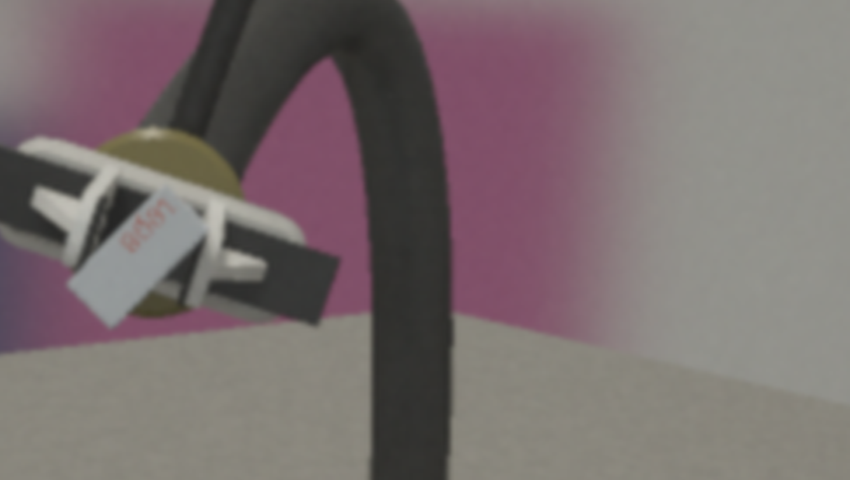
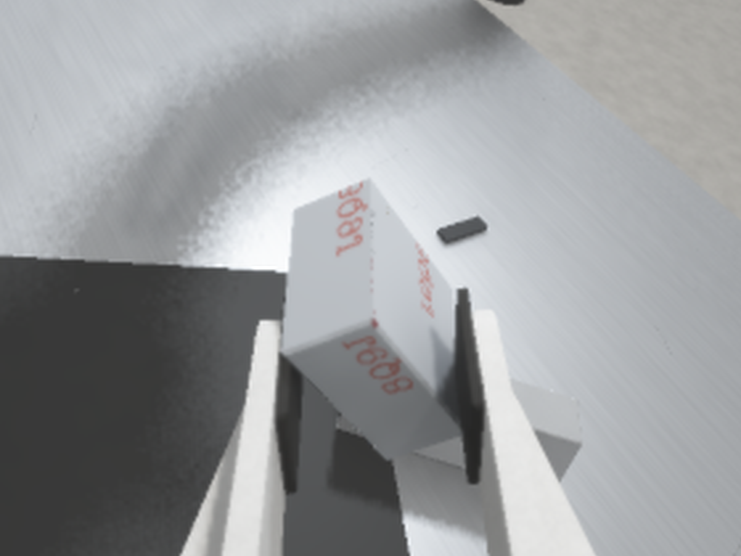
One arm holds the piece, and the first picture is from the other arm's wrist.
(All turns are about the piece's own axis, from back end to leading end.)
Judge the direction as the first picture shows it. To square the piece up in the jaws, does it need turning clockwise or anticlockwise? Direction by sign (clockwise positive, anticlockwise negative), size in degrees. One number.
-27
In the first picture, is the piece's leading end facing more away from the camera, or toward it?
Toward
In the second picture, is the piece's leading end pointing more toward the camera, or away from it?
Away
